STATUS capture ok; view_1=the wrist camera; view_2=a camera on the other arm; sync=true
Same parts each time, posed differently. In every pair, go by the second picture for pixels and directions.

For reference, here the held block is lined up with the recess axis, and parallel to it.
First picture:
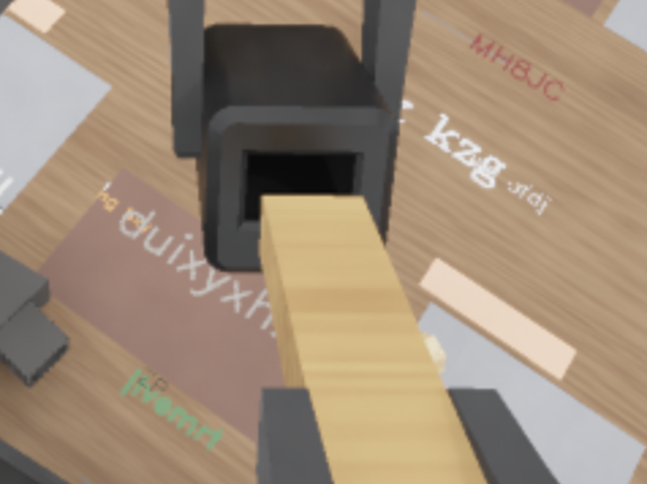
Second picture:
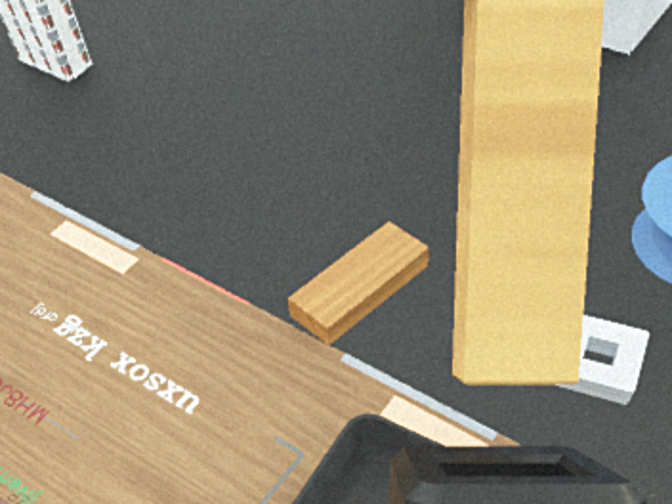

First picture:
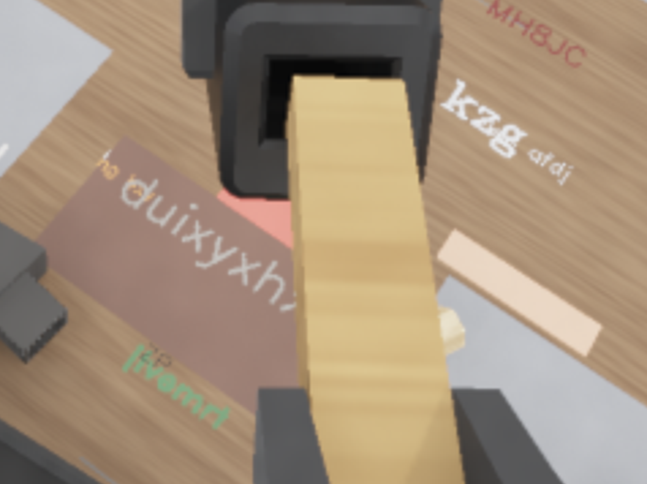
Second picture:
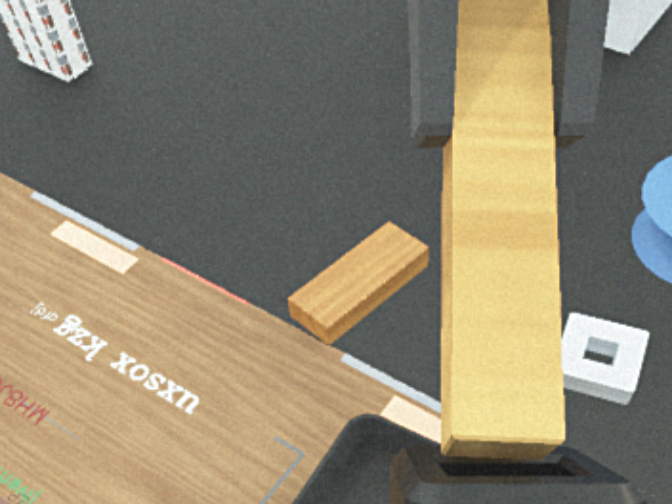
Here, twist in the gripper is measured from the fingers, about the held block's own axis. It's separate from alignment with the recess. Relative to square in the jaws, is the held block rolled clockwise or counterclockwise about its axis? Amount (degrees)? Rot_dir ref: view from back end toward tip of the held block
Counterclockwise, 1°

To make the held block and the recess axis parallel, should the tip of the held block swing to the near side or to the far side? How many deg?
Far side, 26°

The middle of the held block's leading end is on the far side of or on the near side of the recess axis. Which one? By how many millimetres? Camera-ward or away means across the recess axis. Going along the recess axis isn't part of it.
Near side, 1.7 mm

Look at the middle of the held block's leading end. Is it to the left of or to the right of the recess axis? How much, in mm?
Left, 1.2 mm

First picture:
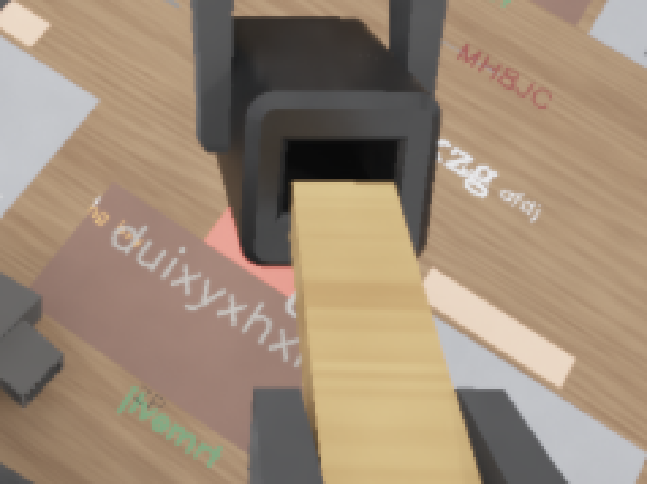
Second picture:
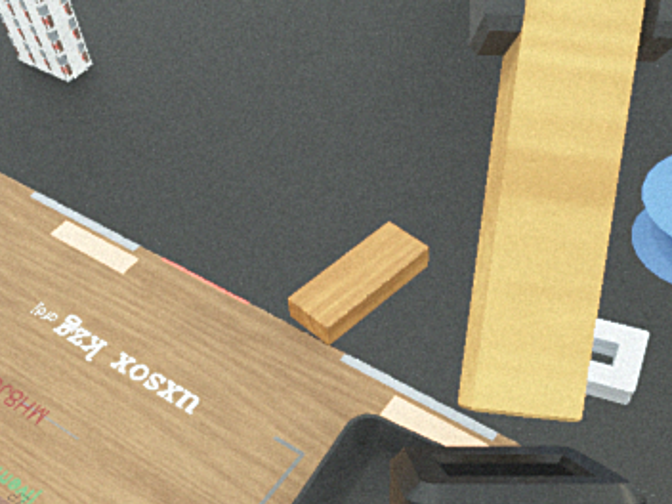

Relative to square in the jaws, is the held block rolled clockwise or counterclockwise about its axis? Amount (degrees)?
Counterclockwise, 2°

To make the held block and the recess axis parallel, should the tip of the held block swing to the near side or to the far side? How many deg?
Far side, 6°

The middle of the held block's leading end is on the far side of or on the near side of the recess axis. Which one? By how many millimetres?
Far side, 2.3 mm

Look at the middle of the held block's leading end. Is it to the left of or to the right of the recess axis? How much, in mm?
Right, 0.8 mm

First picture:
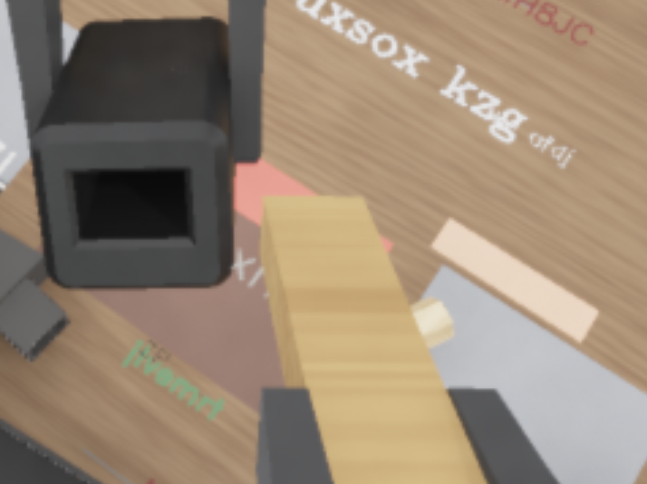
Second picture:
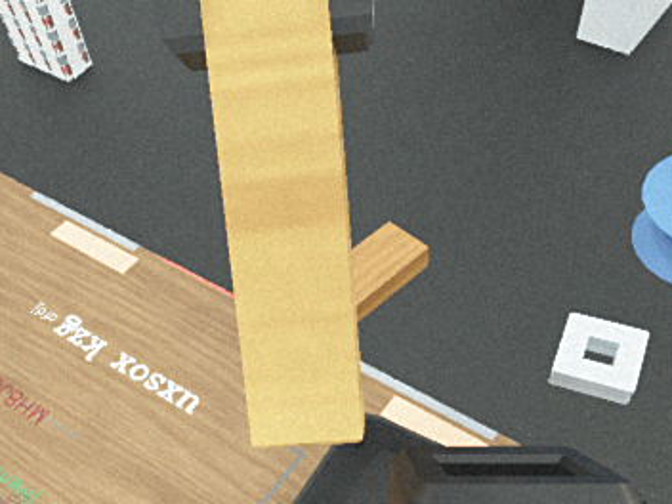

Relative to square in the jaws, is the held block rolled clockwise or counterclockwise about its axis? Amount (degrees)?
0°

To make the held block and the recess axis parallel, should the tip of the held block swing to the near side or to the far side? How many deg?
Near side, 4°

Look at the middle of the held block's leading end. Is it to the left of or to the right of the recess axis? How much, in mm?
Left, 28.4 mm

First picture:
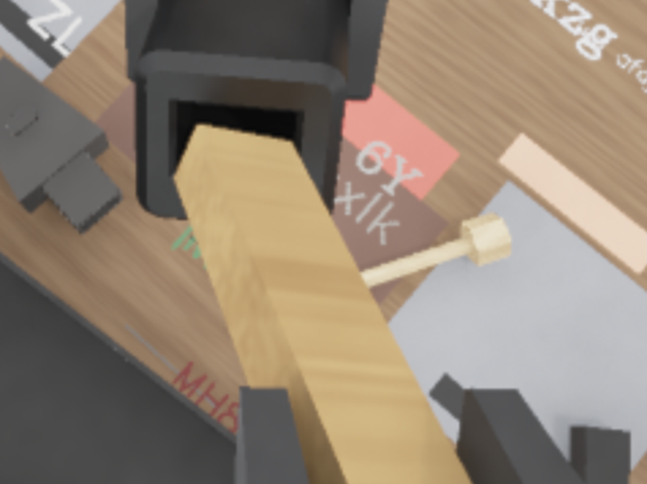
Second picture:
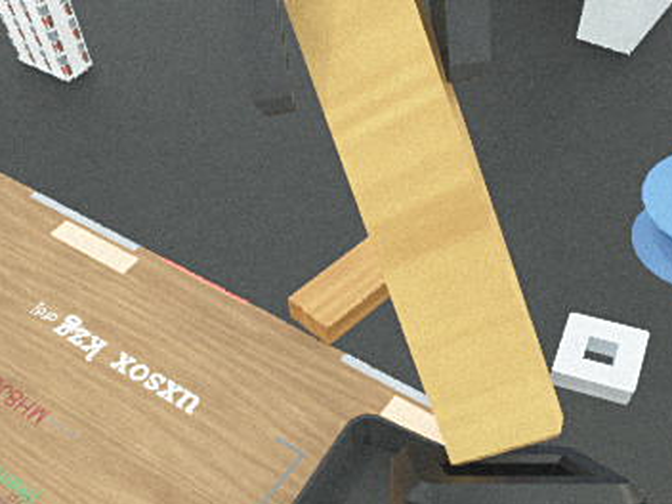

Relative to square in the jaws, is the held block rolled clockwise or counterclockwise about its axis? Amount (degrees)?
Clockwise, 19°

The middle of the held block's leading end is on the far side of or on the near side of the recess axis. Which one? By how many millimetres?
Far side, 0.1 mm

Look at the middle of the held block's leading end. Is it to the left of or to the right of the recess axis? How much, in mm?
0.0 mm

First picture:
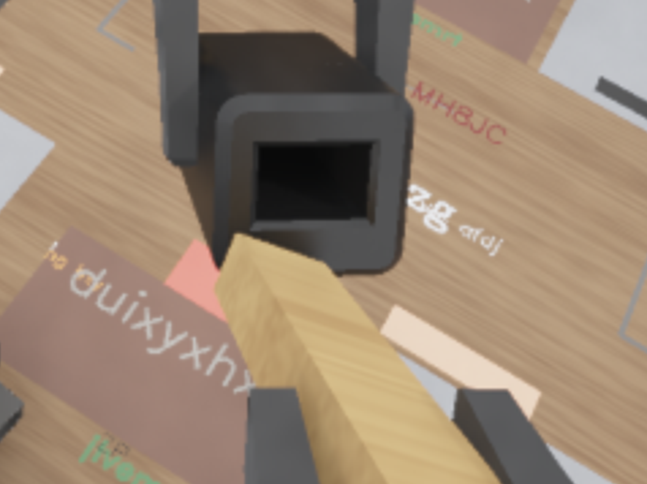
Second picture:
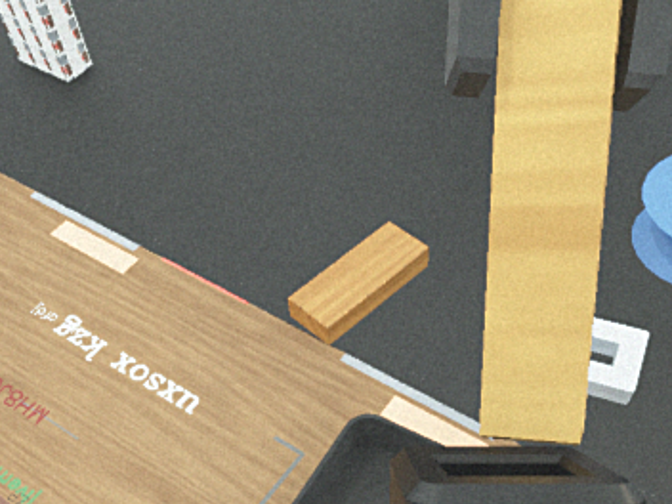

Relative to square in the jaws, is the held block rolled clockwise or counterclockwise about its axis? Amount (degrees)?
Clockwise, 20°

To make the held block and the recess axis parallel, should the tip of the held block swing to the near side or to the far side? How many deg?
Near side, 5°

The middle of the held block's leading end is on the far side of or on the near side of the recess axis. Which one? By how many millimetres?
Far side, 15.6 mm

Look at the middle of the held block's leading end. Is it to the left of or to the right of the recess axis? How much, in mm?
Right, 3.3 mm
